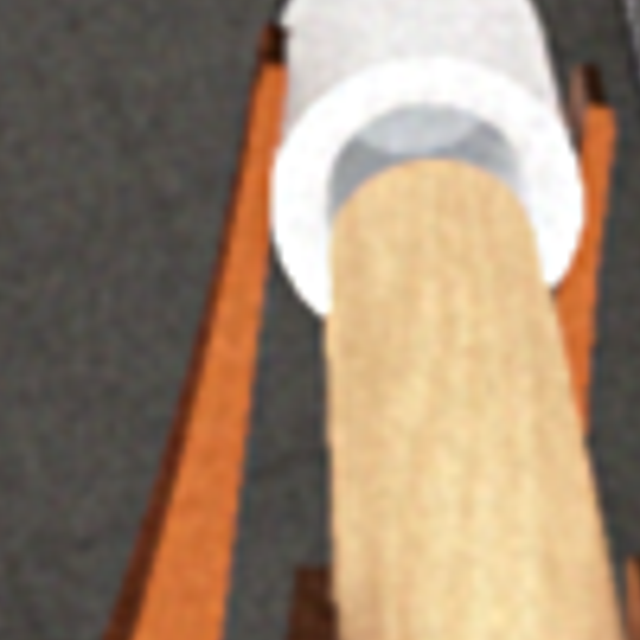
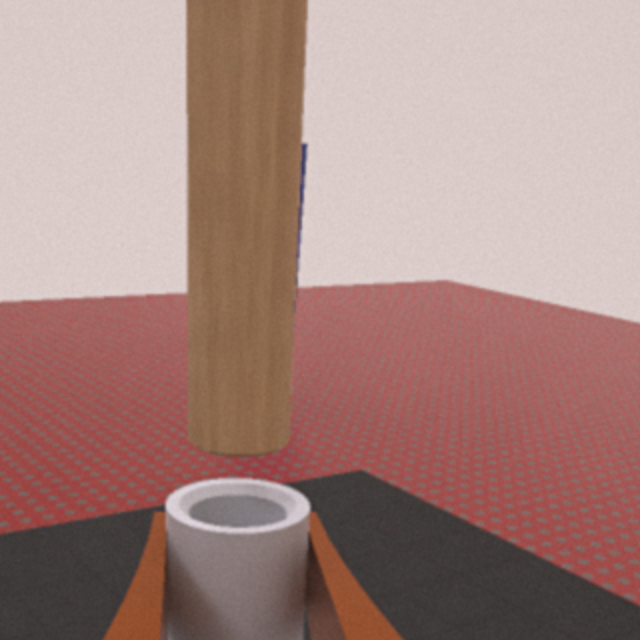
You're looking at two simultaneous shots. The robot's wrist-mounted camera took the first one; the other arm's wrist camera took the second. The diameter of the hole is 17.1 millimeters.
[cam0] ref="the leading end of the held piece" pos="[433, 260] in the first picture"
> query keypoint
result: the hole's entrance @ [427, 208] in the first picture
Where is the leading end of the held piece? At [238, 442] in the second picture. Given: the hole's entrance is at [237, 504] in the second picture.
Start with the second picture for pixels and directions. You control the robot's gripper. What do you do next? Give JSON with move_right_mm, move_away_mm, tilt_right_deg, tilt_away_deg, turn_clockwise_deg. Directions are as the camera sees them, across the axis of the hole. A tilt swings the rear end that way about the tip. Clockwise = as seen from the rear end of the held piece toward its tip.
{"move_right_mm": 0.0, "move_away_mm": 0.1, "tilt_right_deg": 0, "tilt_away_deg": 0, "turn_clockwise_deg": 0}
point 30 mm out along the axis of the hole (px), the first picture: [445, 353]
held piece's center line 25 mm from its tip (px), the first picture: [448, 388]
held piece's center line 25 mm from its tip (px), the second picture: [241, 288]
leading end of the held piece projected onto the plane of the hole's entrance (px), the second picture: [237, 504]
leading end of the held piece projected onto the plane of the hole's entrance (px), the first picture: [426, 209]

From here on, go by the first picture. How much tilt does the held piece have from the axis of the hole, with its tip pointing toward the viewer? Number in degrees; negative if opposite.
0
